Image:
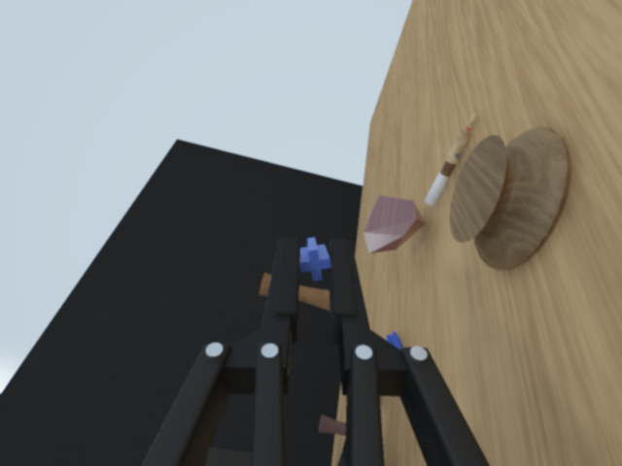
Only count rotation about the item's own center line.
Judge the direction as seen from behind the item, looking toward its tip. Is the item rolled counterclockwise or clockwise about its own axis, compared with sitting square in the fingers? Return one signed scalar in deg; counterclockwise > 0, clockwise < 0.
10
